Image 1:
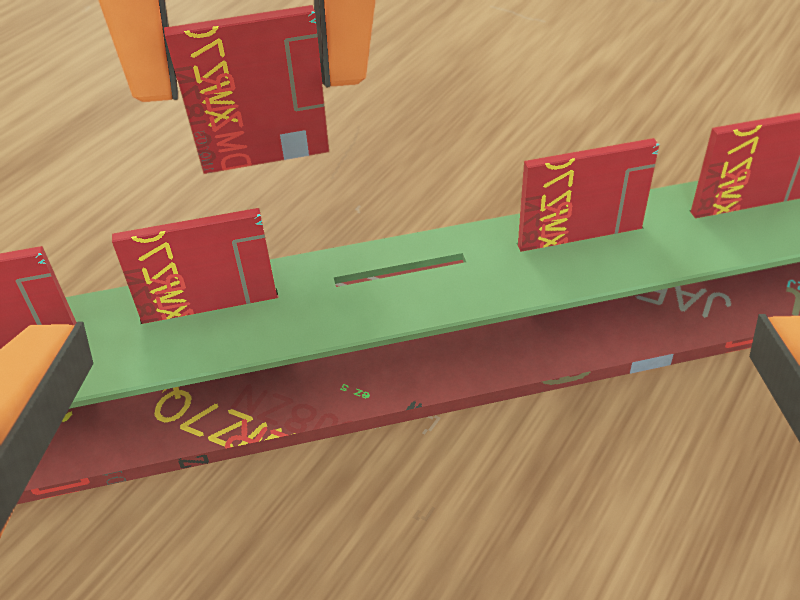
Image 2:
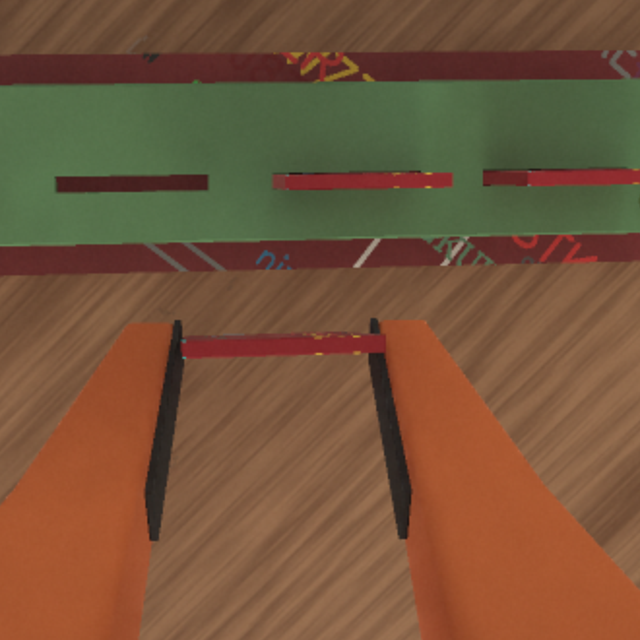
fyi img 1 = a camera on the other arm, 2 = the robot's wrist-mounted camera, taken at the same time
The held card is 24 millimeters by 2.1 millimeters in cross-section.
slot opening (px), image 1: (400, 269)
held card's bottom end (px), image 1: (266, 159)
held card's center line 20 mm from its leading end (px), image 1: (250, 77)
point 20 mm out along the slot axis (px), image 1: (395, 183)
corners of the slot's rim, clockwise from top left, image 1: (333, 277), (462, 253), (466, 262), (335, 287)
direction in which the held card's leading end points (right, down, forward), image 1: [0.01, 0.57, 0.82]
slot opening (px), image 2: (132, 183)
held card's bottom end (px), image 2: (263, 340)
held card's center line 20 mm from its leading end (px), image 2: (275, 344)
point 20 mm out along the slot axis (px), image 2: (121, 185)
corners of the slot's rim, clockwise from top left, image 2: (54, 176), (208, 174), (208, 190), (55, 193)
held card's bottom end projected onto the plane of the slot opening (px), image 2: (258, 327)
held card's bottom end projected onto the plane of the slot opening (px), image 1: (275, 208)
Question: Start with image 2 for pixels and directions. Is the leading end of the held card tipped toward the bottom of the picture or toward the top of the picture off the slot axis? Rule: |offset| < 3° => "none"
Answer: down
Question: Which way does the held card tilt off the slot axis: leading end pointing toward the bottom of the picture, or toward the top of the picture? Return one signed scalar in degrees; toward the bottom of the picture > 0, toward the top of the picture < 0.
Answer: 10
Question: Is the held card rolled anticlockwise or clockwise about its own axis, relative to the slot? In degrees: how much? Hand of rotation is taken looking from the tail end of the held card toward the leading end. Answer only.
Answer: 0°
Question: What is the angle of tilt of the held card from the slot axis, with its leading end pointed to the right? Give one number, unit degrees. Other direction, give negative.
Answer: 0
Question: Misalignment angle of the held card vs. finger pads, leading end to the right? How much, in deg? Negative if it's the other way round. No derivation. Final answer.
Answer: -5
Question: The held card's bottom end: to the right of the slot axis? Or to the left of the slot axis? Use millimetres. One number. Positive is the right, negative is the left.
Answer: 20.4
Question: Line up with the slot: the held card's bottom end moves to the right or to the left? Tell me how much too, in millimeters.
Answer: 20.4 mm left
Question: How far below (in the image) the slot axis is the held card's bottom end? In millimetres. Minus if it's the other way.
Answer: 23.7
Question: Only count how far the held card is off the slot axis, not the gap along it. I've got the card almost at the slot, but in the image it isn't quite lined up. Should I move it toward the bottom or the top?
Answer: top
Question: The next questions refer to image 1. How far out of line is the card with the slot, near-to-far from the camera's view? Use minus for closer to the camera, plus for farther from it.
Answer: +22.0 mm
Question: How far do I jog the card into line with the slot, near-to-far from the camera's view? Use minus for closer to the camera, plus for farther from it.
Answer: -22.0 mm
